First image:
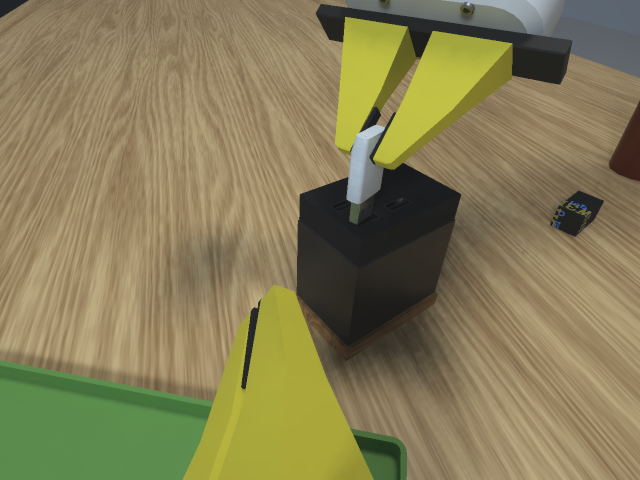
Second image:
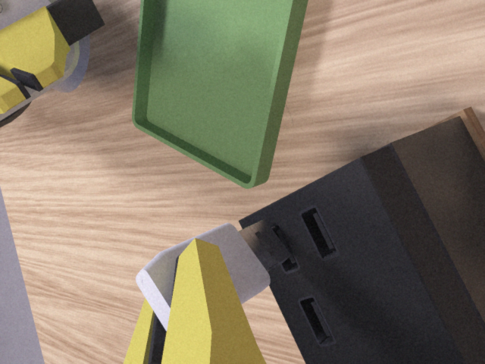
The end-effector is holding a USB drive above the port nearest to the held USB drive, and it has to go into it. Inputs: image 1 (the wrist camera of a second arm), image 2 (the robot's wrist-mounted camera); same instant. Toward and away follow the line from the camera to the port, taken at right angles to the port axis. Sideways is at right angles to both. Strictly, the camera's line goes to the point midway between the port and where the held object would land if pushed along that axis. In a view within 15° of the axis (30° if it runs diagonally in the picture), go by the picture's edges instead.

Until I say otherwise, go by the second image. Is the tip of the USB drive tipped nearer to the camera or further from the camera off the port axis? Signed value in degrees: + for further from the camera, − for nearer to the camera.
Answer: 0
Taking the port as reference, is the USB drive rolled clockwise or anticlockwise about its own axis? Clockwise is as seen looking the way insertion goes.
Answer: Anticlockwise
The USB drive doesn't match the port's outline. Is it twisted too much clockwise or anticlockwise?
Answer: anticlockwise
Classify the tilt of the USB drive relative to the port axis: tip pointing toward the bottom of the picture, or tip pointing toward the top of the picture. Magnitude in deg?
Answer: Up, 1 degree
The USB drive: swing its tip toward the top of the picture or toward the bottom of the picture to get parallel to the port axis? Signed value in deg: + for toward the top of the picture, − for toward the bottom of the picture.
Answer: -1
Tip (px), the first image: [360, 217]
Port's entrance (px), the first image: [364, 218]
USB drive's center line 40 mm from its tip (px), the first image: [371, 131]
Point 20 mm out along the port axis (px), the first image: [370, 179]
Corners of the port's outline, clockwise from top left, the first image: [350, 220], [371, 211], [378, 216], [358, 225]
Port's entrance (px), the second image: [281, 248]
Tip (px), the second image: [273, 240]
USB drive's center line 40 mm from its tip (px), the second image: [157, 302]
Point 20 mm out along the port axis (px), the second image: [232, 275]
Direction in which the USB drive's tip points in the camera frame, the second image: [0.65, -0.23, 0.72]
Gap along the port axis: 1.6 mm
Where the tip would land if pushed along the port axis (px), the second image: [277, 238]
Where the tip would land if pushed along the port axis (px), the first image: [360, 220]
